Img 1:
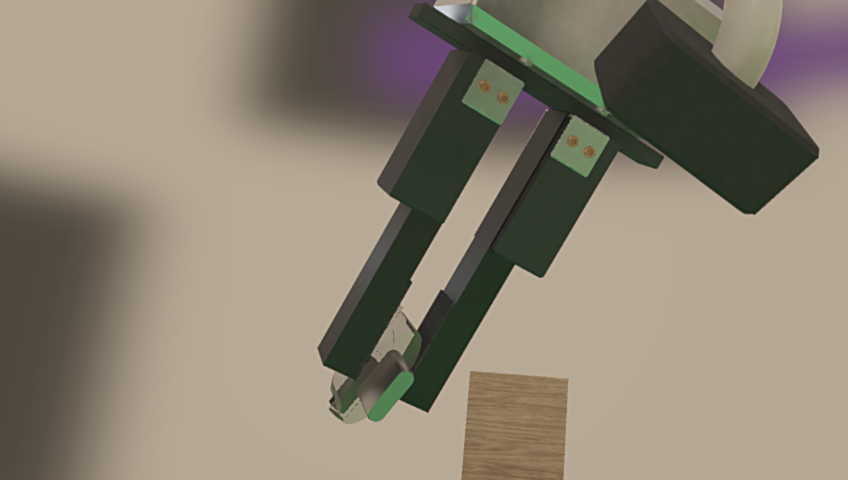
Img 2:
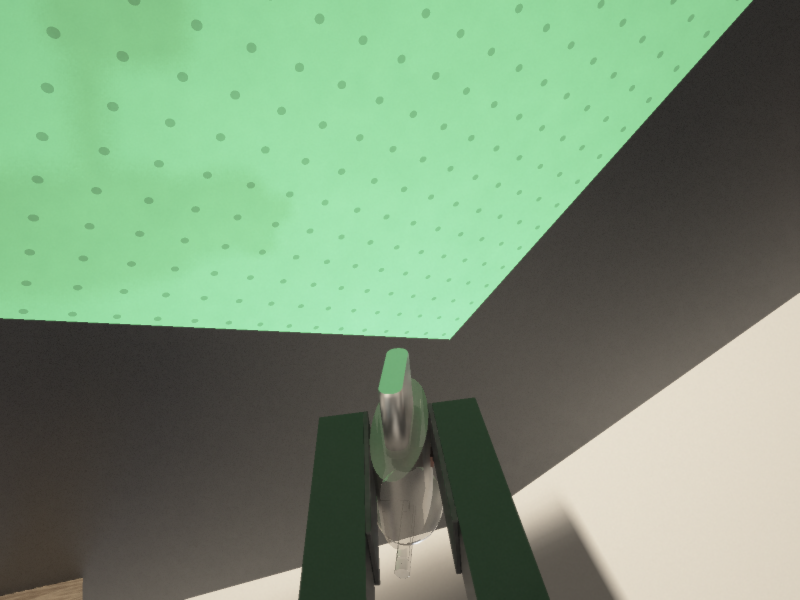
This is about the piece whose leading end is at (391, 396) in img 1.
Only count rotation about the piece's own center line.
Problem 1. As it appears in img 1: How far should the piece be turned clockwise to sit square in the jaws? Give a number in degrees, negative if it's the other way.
-11
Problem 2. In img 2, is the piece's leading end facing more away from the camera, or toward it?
toward
